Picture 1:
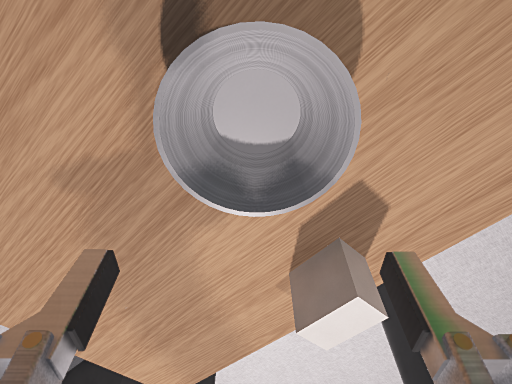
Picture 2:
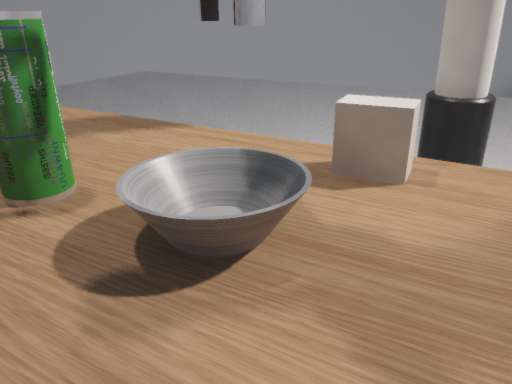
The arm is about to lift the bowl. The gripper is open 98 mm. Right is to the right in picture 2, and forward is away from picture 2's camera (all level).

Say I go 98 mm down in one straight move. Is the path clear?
No
